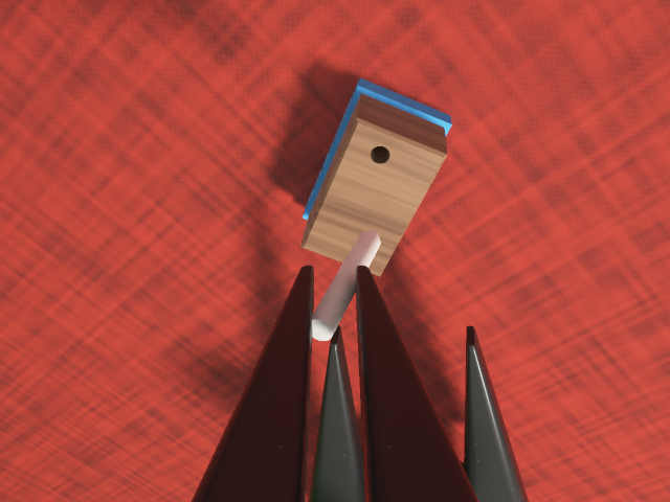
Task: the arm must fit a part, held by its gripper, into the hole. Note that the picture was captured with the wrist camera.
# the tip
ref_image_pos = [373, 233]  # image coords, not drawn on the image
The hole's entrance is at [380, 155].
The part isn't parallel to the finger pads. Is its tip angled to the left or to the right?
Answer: Right
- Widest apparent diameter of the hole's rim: 19 px
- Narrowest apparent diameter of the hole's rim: 18 px
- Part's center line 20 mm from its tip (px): [347, 280]
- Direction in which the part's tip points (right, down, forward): [0.34, -0.54, 0.77]
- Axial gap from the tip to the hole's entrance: 44.9 mm
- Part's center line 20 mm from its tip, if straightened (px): [369, 282]
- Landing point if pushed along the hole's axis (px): [380, 155]
